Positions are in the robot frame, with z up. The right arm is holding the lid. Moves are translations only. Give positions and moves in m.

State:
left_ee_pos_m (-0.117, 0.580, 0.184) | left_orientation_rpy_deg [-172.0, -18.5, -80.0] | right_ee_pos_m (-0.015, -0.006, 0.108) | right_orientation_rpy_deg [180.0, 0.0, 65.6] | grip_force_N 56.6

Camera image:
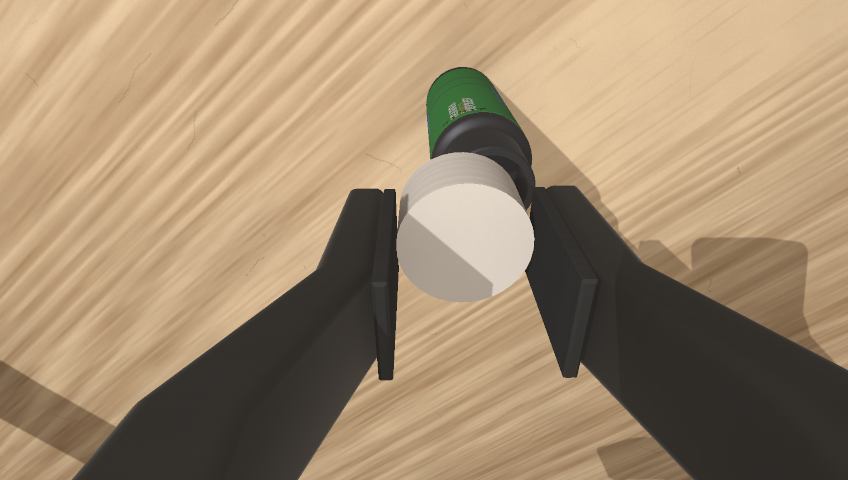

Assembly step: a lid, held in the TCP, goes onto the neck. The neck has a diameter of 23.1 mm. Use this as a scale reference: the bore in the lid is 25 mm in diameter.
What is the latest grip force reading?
56.6 N
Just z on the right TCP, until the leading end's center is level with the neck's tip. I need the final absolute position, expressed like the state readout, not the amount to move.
(-0.015, -0.006, 0.097)
